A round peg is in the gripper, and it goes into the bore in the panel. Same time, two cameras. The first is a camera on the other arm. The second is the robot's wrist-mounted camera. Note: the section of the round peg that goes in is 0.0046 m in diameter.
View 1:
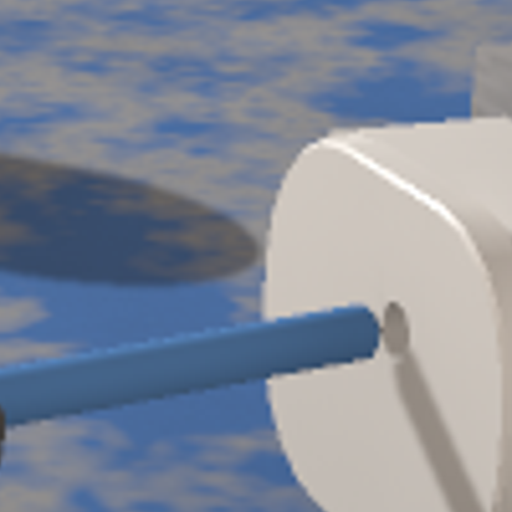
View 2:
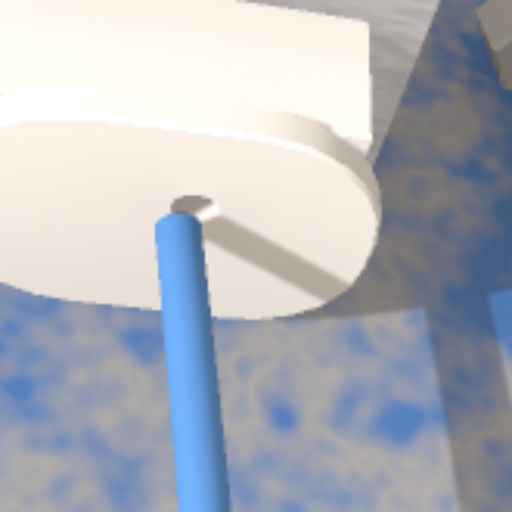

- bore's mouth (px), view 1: (395, 332)

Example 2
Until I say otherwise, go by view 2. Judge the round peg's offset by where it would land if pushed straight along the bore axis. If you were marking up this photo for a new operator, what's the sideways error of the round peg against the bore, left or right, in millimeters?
Left, 1.6 mm
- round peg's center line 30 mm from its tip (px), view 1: (46, 390)
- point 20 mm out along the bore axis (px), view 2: (178, 385)
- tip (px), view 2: (177, 223)
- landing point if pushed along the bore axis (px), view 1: (386, 328)

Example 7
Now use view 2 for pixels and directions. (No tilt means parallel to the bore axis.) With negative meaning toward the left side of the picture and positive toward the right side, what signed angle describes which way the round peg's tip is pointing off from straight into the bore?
-9°

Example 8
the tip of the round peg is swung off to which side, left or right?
left
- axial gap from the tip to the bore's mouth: 1.7 mm
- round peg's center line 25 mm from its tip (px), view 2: (199, 454)
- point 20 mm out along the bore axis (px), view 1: (166, 356)

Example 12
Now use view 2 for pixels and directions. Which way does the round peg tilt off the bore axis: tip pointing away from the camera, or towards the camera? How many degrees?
towards, 1°

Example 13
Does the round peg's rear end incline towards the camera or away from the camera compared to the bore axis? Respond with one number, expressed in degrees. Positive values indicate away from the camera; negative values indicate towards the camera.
1
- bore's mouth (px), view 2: (194, 209)
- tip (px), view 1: (367, 330)
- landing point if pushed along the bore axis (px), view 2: (179, 209)
